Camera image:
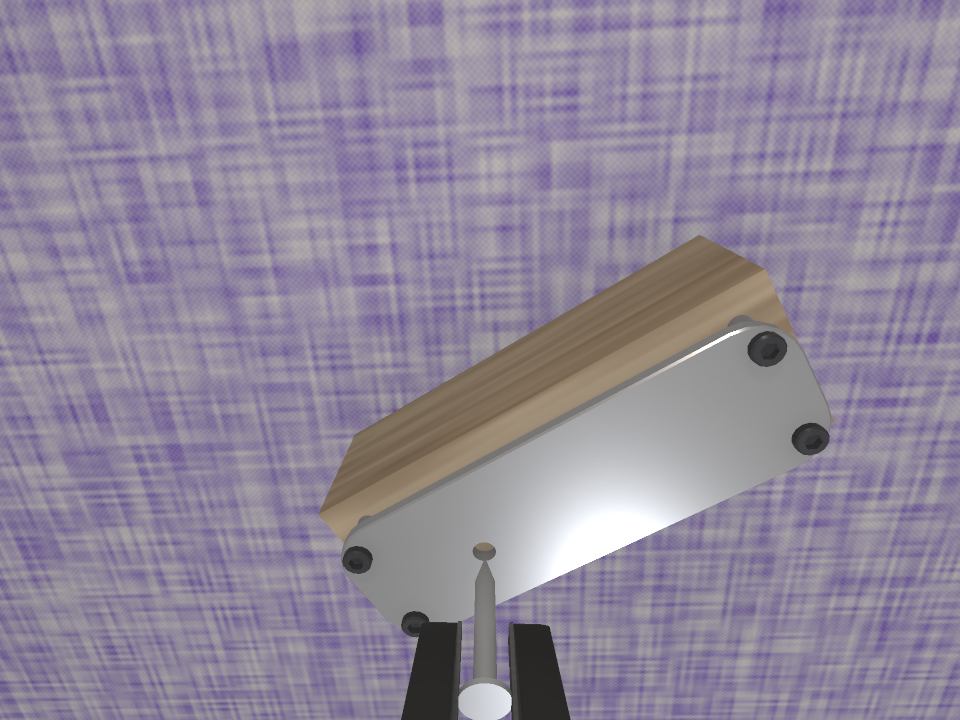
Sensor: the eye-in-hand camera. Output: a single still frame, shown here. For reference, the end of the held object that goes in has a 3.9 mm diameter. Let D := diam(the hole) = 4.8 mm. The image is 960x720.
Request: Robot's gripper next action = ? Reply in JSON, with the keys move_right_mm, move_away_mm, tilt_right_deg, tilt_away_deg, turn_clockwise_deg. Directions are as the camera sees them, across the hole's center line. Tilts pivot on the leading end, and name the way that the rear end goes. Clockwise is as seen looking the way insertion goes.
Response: {"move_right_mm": -0.2, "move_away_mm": -2.3, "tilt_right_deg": -1, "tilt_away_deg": 0, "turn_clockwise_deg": 0}

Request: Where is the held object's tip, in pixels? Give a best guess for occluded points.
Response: [485, 561]

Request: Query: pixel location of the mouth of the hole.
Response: [484, 551]

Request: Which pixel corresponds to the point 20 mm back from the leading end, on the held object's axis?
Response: [485, 642]

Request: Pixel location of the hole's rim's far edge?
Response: [484, 560]

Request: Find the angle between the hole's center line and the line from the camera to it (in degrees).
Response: 41.5

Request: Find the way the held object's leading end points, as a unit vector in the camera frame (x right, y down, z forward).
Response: [0.01, -0.38, 0.93]

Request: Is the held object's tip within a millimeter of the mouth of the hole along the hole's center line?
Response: yes

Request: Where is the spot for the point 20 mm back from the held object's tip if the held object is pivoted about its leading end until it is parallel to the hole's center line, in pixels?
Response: [483, 643]

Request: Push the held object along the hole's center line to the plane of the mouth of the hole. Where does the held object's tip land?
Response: [485, 560]
